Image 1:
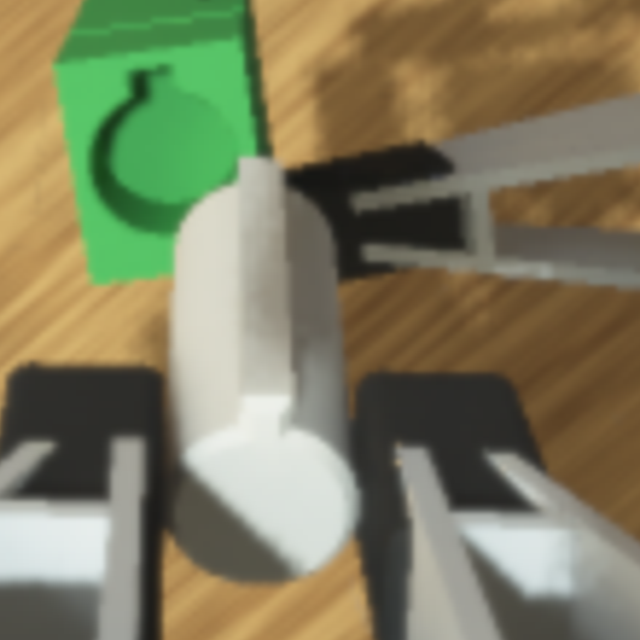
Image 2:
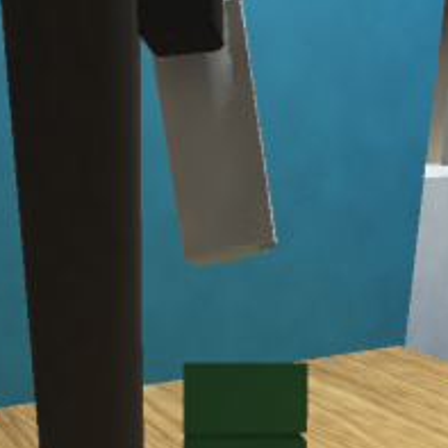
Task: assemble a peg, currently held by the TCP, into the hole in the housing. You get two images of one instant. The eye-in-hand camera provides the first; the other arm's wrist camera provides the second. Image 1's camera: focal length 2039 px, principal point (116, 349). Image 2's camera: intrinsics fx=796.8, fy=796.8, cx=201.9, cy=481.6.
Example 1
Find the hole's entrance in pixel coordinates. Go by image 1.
(163, 165)
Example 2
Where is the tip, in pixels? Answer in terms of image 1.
(254, 249)
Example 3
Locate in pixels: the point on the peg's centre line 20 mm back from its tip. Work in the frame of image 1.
(257, 386)
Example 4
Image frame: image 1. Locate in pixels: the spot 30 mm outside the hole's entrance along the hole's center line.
(139, 283)
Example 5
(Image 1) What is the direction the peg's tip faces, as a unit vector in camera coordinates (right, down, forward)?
[0.05, -0.50, 0.87]
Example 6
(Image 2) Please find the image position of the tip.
(224, 258)
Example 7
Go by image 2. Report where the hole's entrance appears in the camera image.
(243, 362)
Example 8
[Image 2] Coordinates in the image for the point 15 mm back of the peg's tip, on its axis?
(208, 154)
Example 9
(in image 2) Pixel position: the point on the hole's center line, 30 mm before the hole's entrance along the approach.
(244, 167)
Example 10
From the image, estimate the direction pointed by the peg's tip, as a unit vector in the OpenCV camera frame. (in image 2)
[0.16, 0.98, 0.15]
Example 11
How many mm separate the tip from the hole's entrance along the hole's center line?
15.4 mm
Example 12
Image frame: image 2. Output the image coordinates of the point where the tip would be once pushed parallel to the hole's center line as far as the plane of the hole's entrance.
(224, 362)
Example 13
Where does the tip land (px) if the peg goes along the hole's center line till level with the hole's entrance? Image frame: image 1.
(256, 191)
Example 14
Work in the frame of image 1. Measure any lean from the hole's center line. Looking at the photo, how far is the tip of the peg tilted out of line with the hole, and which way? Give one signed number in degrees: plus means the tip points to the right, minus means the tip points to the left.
-3°
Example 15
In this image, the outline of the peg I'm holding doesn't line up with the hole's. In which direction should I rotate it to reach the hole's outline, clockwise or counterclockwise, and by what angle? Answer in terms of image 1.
Counterclockwise, 11°.
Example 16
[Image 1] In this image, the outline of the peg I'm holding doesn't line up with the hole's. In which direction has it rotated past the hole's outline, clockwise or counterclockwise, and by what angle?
Clockwise, 11°.
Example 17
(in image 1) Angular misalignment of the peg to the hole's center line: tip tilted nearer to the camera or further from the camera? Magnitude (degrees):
9° nearer
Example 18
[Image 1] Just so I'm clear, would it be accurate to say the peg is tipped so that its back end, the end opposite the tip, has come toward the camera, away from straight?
No
